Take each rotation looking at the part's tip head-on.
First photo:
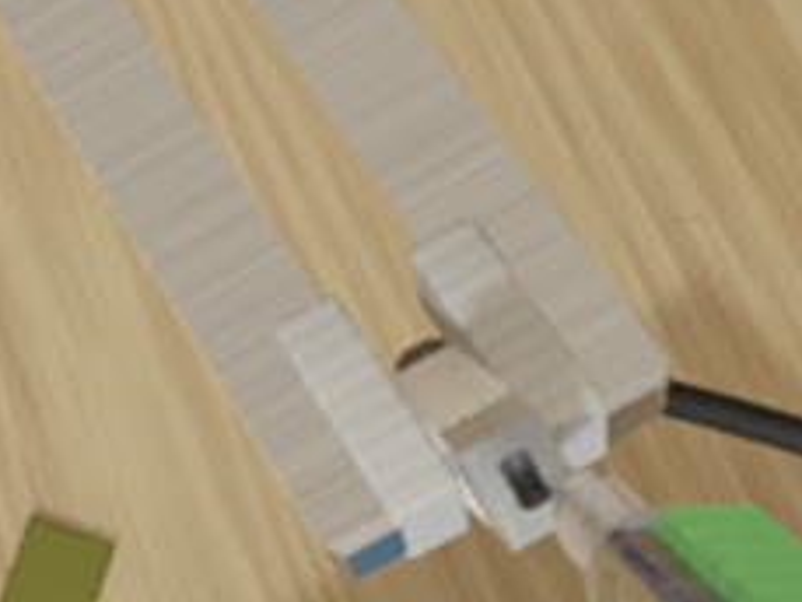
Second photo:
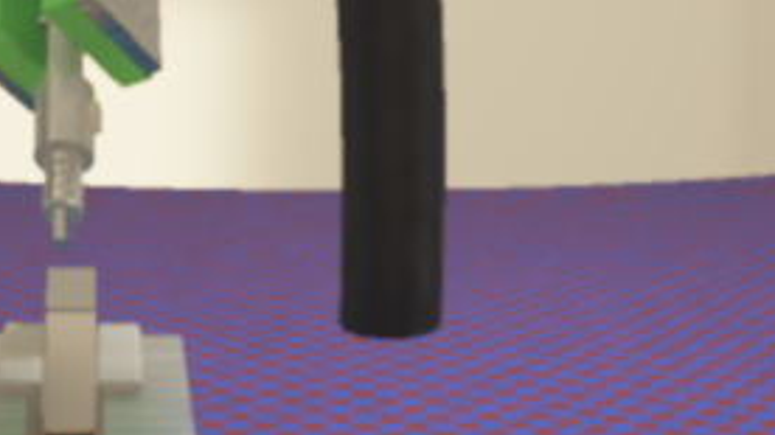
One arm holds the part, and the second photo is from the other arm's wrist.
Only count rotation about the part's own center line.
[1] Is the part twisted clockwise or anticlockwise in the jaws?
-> clockwise

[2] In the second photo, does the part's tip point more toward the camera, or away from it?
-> toward

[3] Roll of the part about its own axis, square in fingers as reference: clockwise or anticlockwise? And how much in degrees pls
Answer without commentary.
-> clockwise, 23.8 degrees
